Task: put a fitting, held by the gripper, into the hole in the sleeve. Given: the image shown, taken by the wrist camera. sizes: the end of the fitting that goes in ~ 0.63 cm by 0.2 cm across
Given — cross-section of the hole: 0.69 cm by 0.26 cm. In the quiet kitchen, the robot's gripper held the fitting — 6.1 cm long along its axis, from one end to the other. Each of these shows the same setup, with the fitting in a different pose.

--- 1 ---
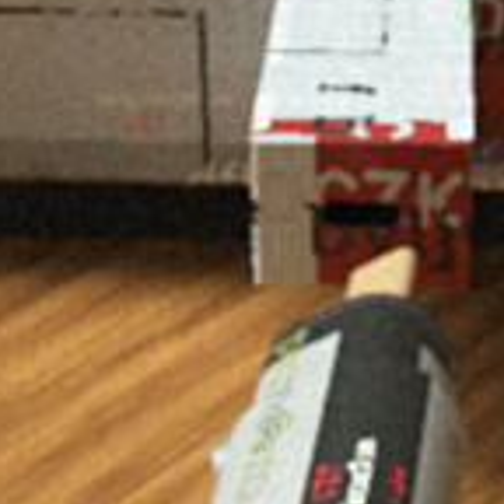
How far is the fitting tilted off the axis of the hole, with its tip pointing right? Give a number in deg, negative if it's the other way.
4
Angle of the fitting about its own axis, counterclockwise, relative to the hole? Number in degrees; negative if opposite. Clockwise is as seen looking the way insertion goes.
32
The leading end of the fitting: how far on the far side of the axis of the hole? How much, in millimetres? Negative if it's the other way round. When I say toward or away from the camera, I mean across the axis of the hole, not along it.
-0.2
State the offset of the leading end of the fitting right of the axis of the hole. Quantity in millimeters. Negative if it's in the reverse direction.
2.4
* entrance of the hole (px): [361, 215]
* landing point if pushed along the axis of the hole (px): [387, 214]
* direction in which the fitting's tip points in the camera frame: [0.11, -0.53, 0.84]
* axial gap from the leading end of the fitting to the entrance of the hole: 9.6 mm

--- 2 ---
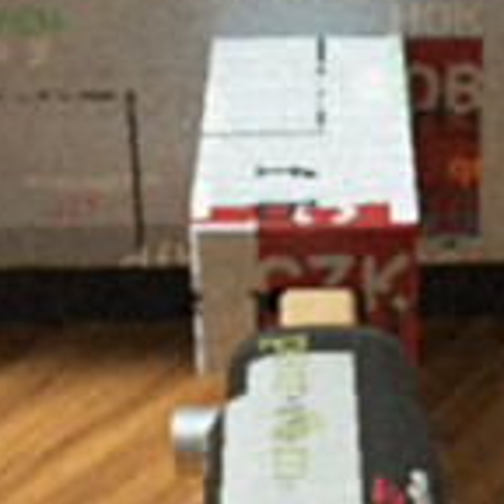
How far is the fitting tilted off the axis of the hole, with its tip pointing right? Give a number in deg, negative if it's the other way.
-1
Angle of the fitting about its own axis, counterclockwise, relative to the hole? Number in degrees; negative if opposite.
-1
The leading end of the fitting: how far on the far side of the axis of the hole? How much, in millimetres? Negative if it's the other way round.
-1.7
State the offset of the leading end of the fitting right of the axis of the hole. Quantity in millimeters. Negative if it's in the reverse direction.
1.1
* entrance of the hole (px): [305, 301]
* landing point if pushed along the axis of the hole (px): [318, 284]
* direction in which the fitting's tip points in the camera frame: [-0.04, -0.47, 0.88]
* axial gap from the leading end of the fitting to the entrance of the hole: 2.7 mm
